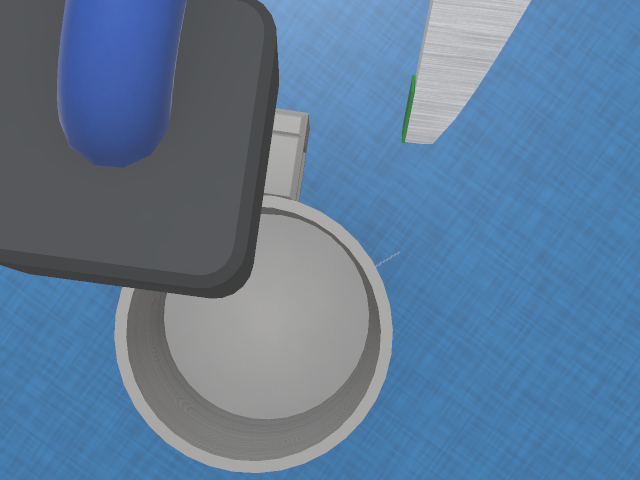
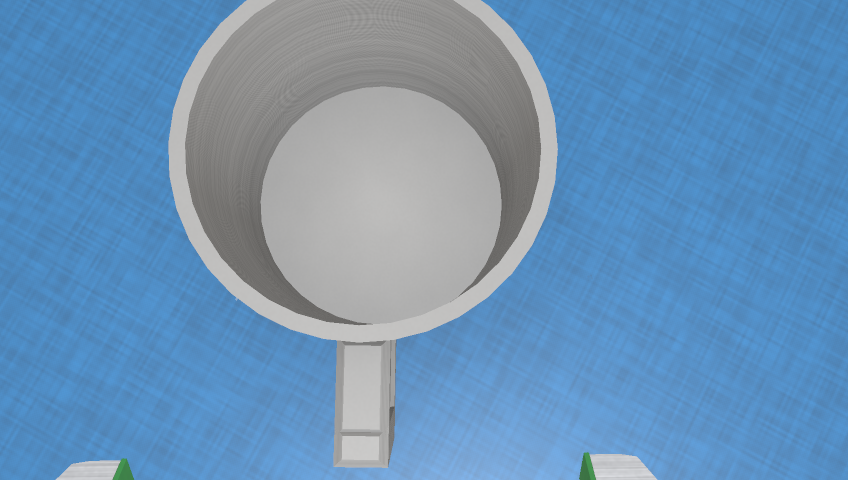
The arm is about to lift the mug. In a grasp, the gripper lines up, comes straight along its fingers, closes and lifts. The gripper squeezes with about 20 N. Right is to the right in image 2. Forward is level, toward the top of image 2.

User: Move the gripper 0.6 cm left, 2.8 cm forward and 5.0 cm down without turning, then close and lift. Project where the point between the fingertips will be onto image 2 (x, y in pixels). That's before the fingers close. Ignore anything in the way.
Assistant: (350, 300)

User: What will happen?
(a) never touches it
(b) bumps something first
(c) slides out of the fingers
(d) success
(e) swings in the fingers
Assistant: d
